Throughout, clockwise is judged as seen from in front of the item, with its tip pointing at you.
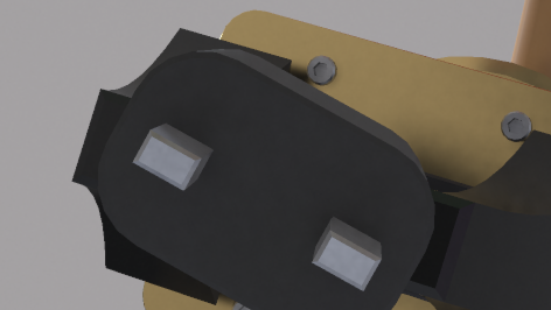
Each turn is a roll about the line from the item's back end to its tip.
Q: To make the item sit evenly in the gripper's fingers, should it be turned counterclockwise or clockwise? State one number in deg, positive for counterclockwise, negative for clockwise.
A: 13.3
